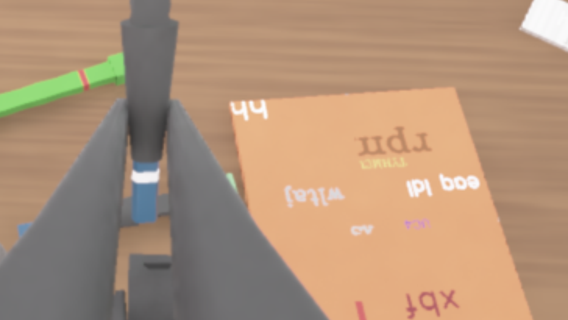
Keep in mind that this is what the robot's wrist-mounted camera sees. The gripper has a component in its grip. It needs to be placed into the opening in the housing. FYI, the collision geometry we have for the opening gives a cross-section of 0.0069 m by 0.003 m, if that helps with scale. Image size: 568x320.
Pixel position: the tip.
[145, 220]
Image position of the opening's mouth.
[157, 265]
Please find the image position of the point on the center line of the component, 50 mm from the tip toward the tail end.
[150, 6]
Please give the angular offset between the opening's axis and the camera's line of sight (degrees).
58°
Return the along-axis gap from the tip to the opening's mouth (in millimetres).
10.8 mm
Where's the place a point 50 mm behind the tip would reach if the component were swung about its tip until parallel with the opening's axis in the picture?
[150, 6]
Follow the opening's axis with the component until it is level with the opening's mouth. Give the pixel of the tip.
[144, 260]
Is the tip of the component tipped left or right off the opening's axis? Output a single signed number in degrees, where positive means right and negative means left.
0
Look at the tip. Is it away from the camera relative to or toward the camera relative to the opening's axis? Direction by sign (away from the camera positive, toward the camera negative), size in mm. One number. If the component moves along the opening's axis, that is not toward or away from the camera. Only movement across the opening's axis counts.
2.2
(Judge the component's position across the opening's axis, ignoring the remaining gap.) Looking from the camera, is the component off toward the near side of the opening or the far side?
Far side
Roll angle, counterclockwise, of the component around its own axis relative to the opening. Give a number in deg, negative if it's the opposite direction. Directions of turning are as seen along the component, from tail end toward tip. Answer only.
11
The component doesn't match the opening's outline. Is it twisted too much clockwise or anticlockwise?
anticlockwise
